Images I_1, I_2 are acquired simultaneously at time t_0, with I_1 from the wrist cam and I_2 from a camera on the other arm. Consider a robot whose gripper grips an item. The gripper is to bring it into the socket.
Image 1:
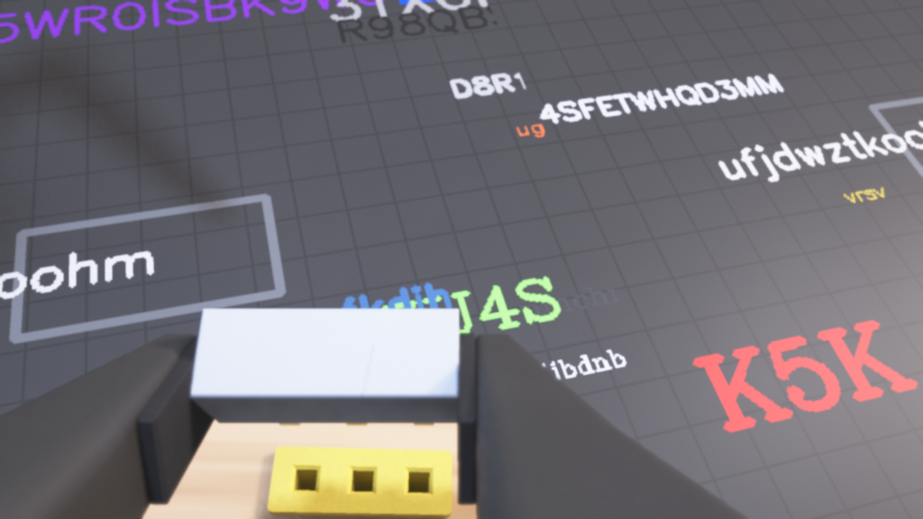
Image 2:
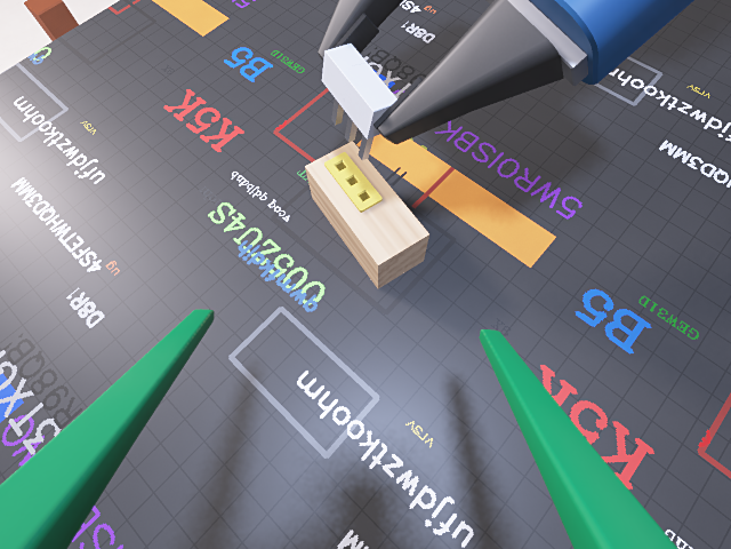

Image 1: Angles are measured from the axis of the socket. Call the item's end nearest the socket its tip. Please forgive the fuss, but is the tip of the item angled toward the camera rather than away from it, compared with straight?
No

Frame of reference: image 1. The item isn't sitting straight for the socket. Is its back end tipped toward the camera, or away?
Toward

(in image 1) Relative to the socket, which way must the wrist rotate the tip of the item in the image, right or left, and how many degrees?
Left, 6 degrees
